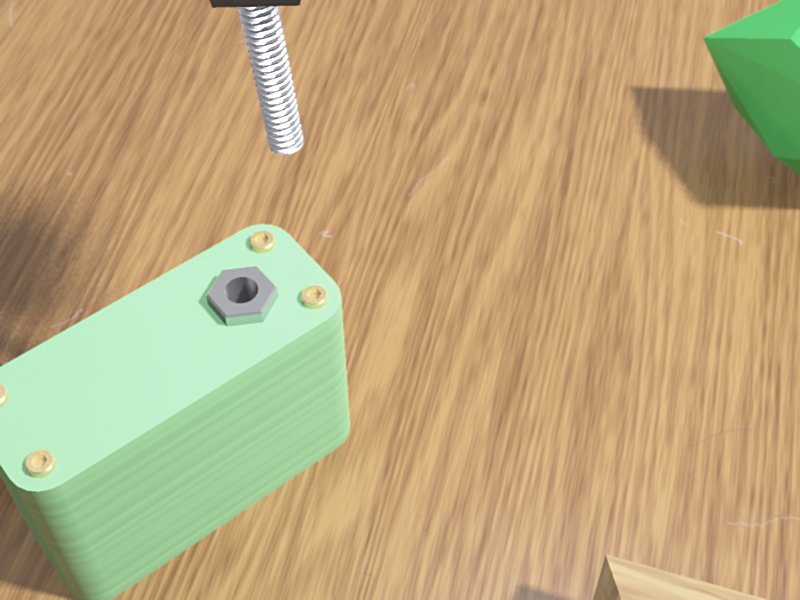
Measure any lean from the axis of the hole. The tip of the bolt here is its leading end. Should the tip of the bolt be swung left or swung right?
It should be swung left.
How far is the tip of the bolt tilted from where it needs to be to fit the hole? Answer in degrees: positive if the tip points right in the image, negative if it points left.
+3.9°
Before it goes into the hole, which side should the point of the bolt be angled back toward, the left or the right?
It should be angled back toward the left.
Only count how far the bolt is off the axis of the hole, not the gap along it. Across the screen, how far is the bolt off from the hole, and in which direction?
11 mm to the right
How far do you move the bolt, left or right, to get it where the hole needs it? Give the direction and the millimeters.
11 mm left
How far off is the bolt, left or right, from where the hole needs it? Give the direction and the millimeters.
11 mm right
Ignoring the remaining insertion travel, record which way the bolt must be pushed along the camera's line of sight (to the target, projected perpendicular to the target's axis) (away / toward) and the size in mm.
Away, 2 mm
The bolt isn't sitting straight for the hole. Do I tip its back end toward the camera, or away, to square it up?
Toward
